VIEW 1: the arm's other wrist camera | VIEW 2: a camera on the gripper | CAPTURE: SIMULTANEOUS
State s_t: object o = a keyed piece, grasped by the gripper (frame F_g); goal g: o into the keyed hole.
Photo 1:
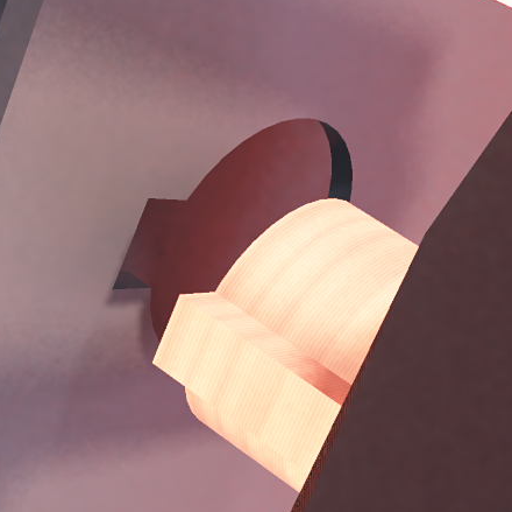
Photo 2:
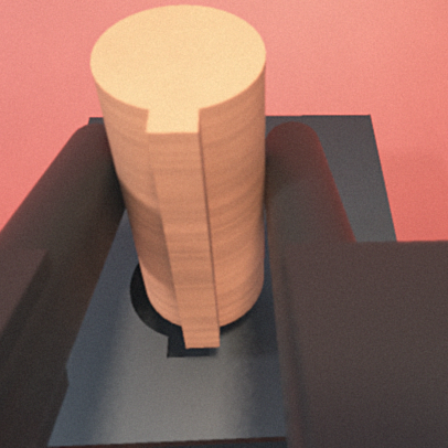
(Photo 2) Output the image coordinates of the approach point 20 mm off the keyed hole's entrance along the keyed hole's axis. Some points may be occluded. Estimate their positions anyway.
(185,239)
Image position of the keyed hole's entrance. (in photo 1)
(259,244)
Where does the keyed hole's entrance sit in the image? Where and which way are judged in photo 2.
(191,283)
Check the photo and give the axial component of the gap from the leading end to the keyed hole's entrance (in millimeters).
8.7 mm
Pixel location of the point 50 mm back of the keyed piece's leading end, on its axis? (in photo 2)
(188,131)
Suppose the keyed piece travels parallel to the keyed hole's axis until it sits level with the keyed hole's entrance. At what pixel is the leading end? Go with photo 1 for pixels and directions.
(227,276)
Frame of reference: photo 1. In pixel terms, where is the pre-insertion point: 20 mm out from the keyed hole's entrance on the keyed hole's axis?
(389,334)
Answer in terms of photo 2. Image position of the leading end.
(205,275)
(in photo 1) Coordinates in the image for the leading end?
(282,315)
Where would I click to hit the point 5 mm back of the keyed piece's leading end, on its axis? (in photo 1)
(316,338)
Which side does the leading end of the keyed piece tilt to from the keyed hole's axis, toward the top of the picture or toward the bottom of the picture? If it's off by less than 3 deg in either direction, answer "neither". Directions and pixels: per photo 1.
neither
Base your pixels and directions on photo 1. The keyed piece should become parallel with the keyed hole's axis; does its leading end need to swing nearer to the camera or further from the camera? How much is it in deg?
further, 1 deg
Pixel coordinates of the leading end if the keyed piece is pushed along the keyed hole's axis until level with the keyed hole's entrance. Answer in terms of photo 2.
(207,293)
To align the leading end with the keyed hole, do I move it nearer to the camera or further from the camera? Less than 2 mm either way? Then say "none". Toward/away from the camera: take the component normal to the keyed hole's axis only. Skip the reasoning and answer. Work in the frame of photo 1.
none
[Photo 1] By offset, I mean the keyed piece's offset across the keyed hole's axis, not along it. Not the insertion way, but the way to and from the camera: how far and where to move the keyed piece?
1.6 mm farther from the camera
